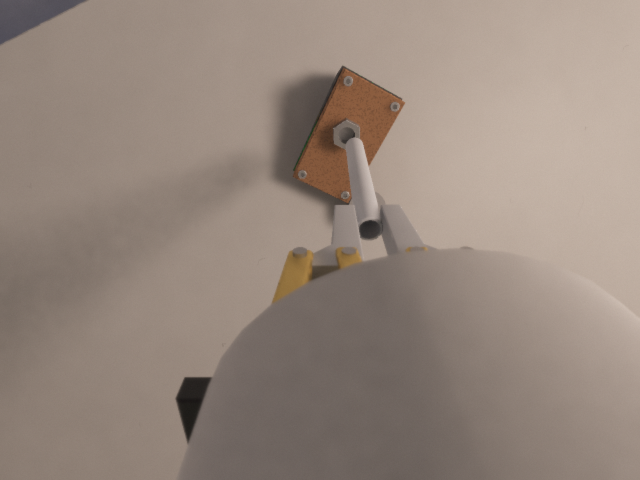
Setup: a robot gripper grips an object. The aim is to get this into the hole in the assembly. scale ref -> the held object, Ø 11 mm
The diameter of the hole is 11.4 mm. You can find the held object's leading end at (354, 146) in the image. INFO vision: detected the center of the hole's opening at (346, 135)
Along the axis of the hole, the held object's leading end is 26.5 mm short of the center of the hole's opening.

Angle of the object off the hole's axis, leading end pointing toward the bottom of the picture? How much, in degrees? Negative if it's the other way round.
-6
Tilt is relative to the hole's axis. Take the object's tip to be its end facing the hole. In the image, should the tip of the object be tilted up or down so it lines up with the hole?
down
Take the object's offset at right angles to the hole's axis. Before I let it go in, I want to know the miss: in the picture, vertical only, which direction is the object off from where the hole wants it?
Down
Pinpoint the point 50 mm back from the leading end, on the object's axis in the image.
(360, 178)
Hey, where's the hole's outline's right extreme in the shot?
(355, 135)
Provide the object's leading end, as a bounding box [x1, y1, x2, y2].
[345, 137, 363, 154]
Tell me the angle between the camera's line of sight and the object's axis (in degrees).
19°
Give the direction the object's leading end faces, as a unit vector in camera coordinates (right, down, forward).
[0.02, -0.54, 0.84]
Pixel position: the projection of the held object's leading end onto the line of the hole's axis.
(348, 144)
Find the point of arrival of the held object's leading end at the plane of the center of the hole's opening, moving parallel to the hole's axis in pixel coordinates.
(351, 137)
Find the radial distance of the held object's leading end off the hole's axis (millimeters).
4 mm
